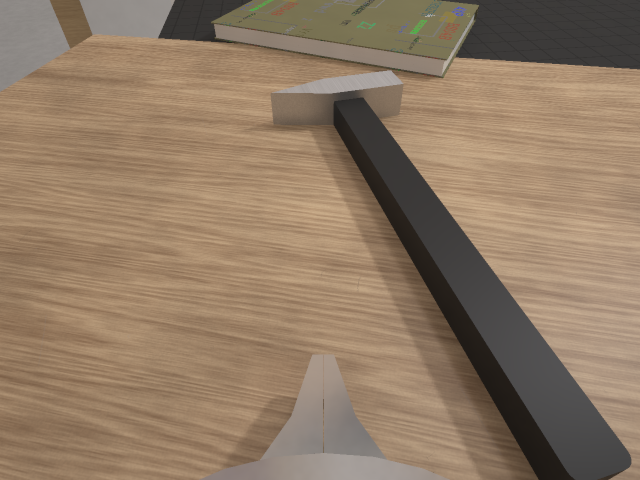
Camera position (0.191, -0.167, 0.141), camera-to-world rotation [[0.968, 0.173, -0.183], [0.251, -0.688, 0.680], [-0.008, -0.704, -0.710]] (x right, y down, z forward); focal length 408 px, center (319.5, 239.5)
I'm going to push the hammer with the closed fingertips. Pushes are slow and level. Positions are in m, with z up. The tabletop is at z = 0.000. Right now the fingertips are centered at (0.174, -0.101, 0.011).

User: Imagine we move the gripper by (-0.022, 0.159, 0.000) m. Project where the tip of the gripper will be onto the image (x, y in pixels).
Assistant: (352, 126)

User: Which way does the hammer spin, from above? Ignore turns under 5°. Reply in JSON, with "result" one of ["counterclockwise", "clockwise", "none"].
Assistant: {"result": "counterclockwise"}
